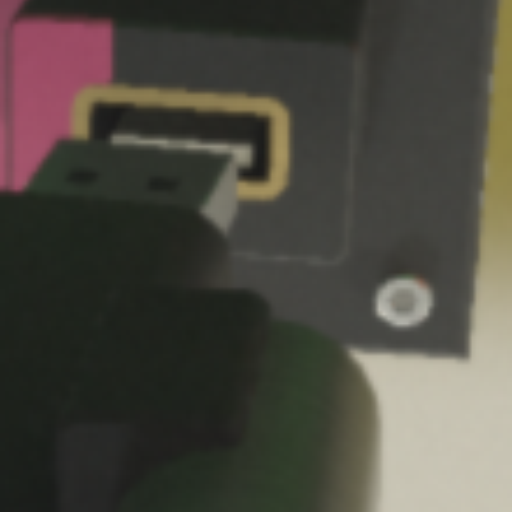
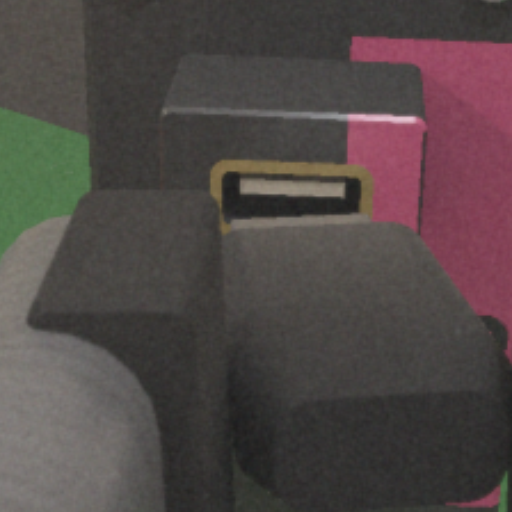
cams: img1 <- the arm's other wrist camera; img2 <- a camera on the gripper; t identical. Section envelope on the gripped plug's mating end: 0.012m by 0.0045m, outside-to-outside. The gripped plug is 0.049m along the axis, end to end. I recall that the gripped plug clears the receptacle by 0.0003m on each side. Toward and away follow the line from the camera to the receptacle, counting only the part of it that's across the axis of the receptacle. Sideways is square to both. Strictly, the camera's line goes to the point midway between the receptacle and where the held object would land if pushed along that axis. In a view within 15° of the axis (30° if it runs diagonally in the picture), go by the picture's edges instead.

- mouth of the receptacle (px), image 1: [180, 142]
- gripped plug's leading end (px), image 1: [148, 173]
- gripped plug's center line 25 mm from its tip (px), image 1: [29, 364]
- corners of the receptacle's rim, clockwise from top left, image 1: [89, 99], [273, 114], [270, 184], [88, 170]
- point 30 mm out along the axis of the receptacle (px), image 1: [120, 301]
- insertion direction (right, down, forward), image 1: [-0.01, -0.38, 0.93]
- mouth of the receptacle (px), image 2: [291, 200]
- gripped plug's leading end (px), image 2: [300, 241]
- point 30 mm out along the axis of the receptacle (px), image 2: [273, 346]
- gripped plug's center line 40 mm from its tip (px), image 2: [369, 399]
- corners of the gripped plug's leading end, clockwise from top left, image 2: [229, 219], [368, 212], [368, 262], [232, 269]
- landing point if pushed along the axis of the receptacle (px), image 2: [303, 206]
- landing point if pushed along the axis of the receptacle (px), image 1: [164, 134]
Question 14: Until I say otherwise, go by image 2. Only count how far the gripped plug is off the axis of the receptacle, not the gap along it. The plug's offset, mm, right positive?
1.2 mm
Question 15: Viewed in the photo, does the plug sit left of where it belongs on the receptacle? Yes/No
No
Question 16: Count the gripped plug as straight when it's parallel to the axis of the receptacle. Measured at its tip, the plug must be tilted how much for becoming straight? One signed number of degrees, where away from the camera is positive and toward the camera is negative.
-9°
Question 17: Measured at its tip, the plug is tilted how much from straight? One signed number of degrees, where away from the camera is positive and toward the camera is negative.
+9°
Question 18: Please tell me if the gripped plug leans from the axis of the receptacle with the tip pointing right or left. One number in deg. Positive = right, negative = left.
-8
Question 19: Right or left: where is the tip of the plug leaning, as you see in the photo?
left
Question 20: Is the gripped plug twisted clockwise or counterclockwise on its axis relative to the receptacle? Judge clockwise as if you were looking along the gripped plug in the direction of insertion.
counterclockwise
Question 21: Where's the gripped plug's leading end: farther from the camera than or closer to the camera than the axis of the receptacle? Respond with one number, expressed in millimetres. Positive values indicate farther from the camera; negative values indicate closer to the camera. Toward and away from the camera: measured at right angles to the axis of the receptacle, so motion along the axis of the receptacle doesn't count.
+0.4
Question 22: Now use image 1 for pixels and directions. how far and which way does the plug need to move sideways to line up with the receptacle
1.2 mm right
